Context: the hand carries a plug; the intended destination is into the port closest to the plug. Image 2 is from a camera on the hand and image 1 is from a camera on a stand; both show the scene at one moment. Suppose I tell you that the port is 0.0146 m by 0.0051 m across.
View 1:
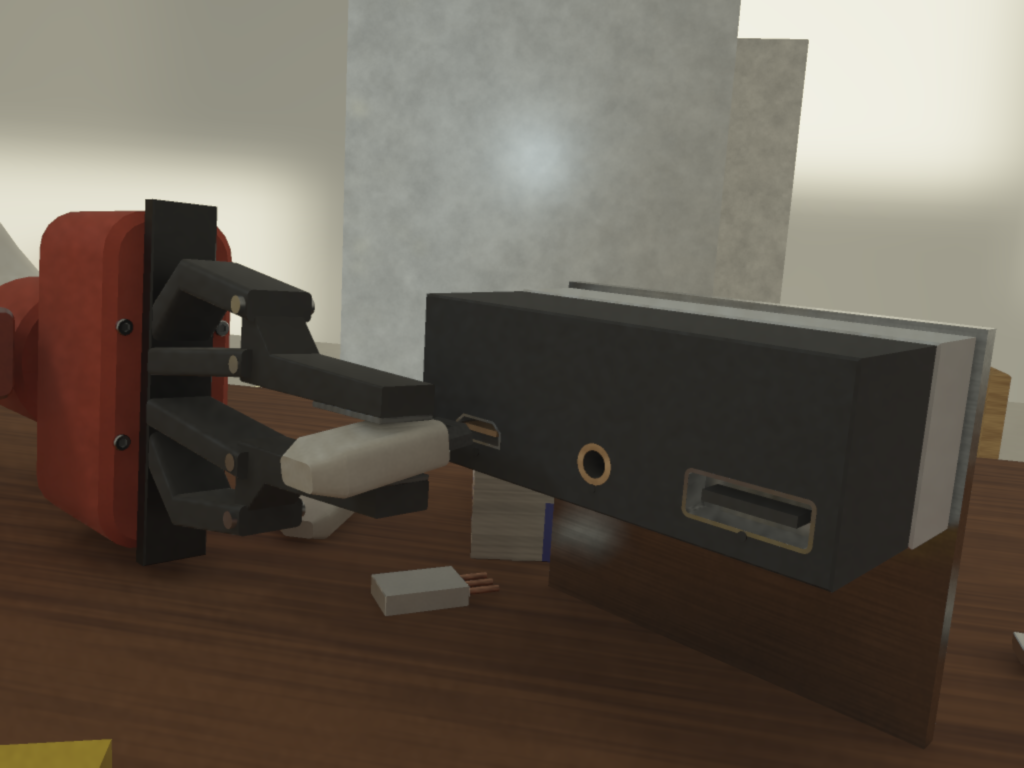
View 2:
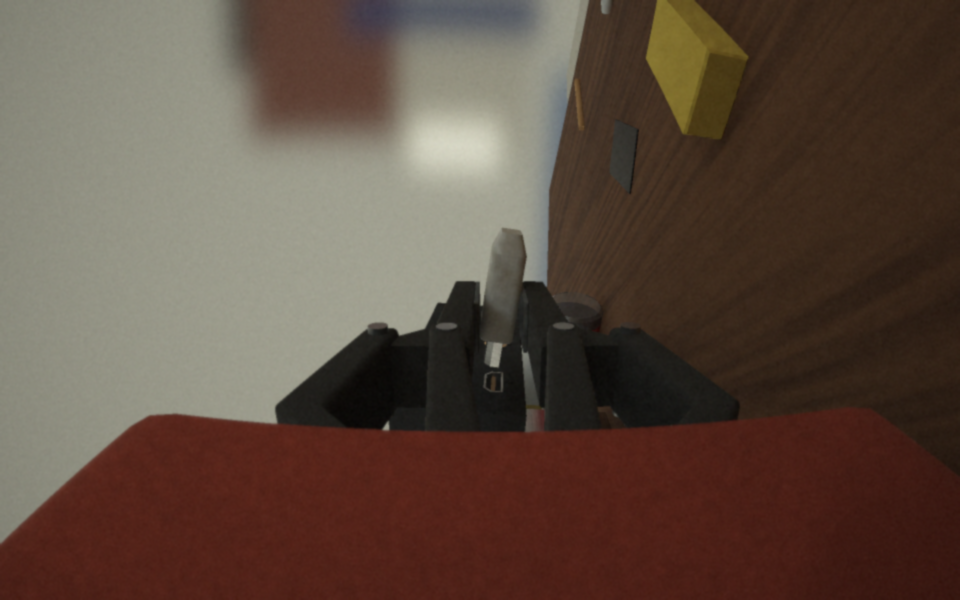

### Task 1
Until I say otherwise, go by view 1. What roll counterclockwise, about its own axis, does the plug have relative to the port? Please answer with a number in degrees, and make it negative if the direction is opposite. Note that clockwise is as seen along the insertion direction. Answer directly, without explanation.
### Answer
2

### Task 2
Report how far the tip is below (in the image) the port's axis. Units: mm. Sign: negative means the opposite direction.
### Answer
-1.2

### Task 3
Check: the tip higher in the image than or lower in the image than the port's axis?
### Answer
higher

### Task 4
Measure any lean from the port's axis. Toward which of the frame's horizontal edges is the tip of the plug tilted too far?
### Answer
Toward the top edge

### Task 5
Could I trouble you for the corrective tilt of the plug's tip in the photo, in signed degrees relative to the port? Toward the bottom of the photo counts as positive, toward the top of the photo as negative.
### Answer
+5°

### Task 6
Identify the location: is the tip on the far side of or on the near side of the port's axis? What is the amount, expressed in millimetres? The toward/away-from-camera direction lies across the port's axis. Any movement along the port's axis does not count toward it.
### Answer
near side, 0.4 mm

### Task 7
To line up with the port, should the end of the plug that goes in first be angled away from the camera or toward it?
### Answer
away

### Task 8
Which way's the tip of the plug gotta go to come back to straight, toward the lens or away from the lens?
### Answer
Away
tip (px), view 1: (452, 429)
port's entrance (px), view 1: (477, 430)
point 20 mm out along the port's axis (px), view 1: (413, 441)
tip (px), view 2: (491, 358)
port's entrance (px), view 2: (493, 381)
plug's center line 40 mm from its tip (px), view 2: (510, 238)
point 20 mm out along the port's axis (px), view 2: (497, 324)
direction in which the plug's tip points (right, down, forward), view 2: [-0.15, 0.96, 0.25]
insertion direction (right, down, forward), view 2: [-0.06, 0.97, 0.25]
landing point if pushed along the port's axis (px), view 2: (489, 381)
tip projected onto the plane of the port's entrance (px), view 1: (477, 424)

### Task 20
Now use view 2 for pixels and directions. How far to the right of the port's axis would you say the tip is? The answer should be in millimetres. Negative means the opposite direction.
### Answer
-1.3

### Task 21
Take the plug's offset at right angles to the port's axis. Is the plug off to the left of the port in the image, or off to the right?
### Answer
It's off to the left.
